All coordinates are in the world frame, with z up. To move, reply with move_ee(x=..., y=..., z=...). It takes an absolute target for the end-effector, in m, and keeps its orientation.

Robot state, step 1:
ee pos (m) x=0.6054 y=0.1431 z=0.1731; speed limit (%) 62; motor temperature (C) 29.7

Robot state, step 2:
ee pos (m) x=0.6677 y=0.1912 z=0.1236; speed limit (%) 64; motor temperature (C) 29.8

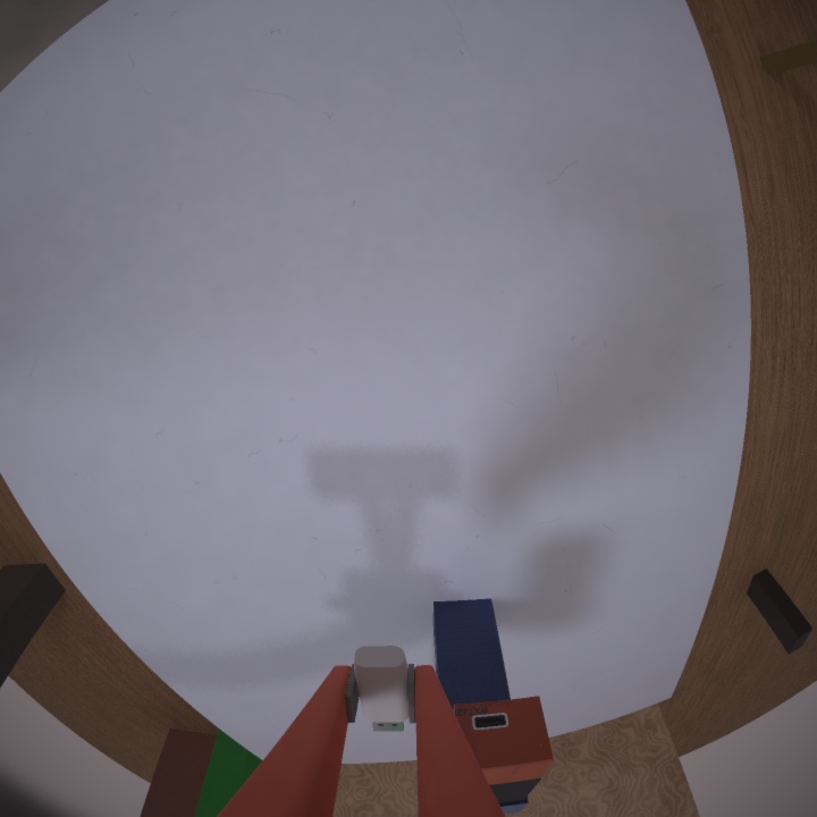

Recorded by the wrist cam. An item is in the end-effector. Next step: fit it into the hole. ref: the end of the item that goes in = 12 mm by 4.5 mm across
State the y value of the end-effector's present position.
0.1912 m
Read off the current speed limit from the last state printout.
64%
